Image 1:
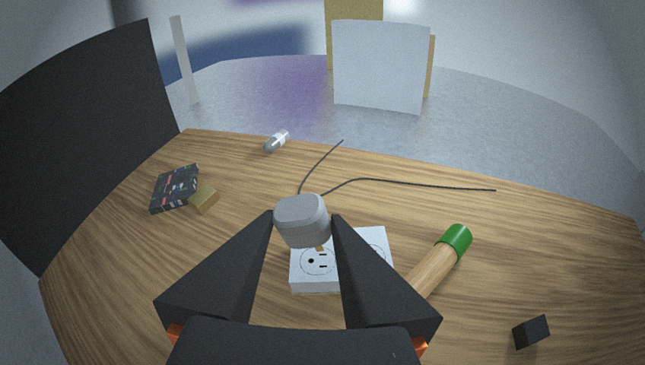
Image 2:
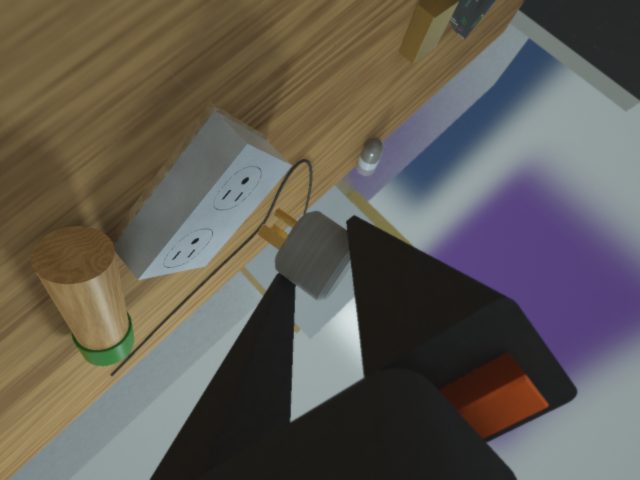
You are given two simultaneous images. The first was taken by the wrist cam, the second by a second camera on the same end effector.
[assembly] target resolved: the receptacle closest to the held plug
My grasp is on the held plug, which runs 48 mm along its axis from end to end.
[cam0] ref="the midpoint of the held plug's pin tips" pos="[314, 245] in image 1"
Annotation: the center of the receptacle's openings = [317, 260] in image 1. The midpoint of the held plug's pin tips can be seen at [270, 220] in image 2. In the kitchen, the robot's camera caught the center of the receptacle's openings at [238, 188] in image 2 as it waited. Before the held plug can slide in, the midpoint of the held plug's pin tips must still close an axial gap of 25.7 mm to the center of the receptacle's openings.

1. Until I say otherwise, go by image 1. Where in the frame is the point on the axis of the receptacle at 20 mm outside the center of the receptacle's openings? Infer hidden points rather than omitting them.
[315, 248]

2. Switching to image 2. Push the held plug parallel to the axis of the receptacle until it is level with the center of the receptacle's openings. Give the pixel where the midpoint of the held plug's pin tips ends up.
[239, 187]

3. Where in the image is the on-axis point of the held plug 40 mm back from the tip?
[331, 264]

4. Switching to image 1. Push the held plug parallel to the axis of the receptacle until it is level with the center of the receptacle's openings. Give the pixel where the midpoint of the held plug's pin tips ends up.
[316, 260]

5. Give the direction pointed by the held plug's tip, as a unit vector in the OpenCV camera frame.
[0.24, 0.73, 0.64]

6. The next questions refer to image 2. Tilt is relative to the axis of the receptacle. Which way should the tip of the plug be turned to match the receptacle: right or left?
Right

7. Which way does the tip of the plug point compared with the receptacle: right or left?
Left

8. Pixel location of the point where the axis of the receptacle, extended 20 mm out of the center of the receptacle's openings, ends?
[262, 214]

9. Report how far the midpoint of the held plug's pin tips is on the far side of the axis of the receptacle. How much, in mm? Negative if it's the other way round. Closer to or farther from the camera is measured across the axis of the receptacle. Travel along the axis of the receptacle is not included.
-0.1

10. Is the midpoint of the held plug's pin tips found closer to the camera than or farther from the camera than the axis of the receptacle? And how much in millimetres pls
Closer, 0.1 mm

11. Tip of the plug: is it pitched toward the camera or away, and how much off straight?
Away, 3°

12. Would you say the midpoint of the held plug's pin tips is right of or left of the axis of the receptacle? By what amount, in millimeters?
Right, 0.8 mm
